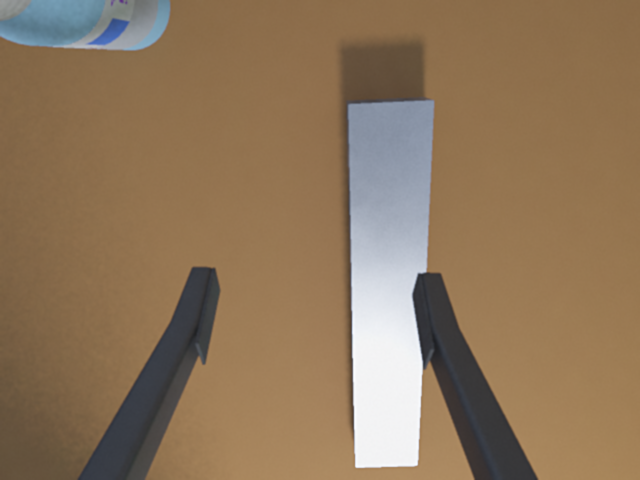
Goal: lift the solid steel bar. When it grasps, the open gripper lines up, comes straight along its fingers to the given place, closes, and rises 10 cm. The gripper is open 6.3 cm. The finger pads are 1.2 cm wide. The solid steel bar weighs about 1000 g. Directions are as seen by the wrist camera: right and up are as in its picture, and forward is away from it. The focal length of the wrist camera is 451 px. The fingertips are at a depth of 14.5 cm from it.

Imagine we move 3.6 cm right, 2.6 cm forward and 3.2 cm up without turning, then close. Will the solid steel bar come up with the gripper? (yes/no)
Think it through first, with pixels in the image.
Open fingertips: (329, 187) and (495, 191)
Their height above the table: 4.7 cm
Way in: clear.
Between the pads: nothing. They close 3.0 cm short of it.
Answer: no

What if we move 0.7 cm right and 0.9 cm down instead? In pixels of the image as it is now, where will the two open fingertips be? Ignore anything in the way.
(241, 308) and (437, 313)

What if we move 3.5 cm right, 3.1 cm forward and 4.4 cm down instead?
(326, 385) and (487, 389)

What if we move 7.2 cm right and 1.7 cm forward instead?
(428, 274) and (603, 279)
